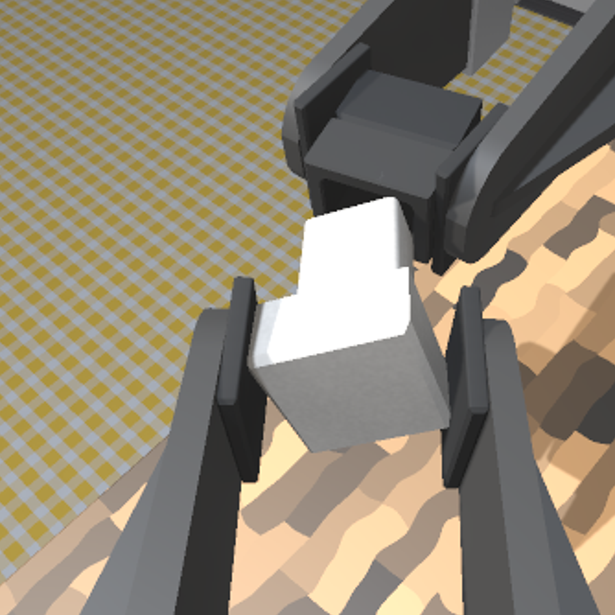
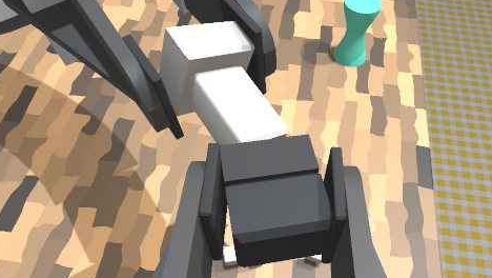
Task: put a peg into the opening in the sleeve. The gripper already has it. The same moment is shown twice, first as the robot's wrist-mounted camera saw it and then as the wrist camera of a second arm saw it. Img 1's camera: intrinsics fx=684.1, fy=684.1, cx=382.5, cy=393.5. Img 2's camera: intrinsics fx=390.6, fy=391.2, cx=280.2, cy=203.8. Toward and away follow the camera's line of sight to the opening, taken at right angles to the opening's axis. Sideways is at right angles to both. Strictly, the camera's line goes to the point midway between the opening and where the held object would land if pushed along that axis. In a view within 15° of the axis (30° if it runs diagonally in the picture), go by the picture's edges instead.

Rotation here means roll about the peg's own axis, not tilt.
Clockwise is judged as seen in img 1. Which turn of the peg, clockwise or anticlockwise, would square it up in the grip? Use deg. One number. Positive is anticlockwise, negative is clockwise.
-21
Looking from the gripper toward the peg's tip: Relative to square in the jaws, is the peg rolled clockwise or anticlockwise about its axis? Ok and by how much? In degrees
21° anticlockwise
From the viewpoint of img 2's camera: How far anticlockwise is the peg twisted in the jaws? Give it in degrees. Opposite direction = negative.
-21
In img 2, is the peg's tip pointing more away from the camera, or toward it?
toward
